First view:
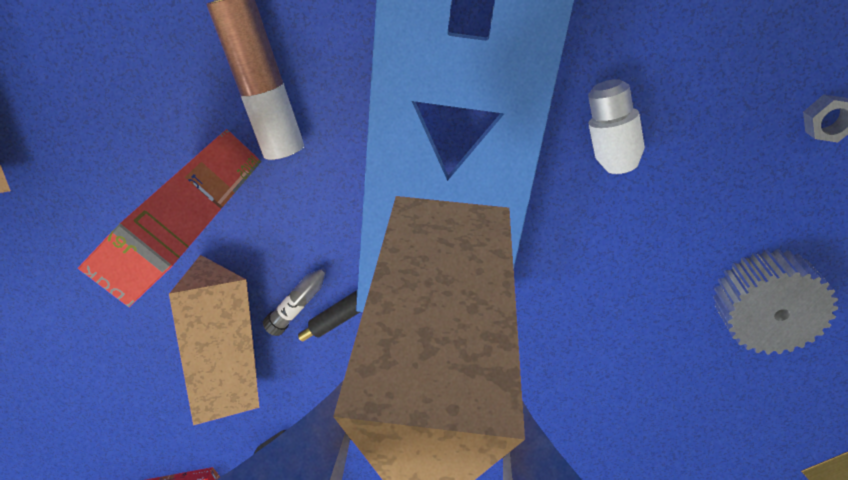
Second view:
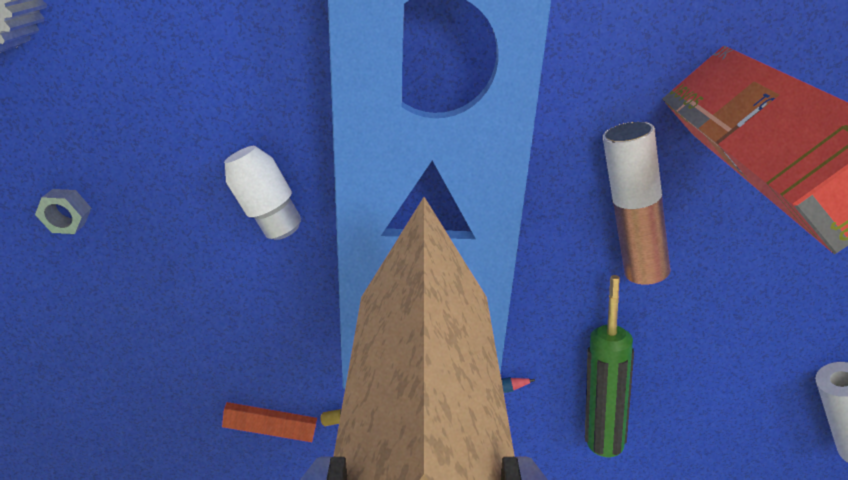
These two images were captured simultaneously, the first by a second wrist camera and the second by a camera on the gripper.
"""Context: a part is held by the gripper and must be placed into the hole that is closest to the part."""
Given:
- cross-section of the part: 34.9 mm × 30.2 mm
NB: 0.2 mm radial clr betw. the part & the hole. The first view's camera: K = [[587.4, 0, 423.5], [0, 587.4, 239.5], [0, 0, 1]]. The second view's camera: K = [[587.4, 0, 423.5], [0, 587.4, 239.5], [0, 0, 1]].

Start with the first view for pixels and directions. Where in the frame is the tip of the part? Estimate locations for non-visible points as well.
(449, 229)

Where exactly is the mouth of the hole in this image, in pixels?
(454, 133)

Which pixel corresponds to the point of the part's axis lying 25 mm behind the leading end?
(444, 275)

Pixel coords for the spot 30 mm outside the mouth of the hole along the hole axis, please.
(450, 162)

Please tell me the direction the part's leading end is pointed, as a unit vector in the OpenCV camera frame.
[0.09, -0.53, 0.84]

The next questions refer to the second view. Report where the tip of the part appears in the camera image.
(423, 265)

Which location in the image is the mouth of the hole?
(429, 213)

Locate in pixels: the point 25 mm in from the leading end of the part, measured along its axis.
(423, 319)

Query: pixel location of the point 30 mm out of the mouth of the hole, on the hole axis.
(430, 255)

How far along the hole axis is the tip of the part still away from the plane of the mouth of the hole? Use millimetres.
55.2 mm

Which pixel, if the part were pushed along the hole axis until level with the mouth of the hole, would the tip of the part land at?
(424, 182)

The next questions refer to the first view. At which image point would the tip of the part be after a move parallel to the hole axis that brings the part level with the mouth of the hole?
(456, 162)

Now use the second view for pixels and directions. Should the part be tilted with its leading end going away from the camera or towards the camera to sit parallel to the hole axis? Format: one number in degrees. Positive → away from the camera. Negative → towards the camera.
-2.1

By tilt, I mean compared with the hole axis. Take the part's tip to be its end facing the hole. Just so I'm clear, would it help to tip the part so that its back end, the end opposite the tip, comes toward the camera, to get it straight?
No

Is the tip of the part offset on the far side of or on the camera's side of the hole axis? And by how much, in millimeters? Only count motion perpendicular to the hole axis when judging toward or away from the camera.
Camera's side, 12.1 mm

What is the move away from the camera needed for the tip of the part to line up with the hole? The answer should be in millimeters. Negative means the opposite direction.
12.1

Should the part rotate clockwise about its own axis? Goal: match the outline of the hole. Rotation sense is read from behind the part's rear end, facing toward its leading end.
Yes

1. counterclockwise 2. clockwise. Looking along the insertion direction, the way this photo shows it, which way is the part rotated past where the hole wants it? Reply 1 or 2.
1

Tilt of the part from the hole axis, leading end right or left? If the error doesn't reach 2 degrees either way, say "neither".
neither

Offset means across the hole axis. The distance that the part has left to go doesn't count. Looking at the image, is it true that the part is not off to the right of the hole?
Yes

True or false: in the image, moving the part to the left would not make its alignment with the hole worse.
False
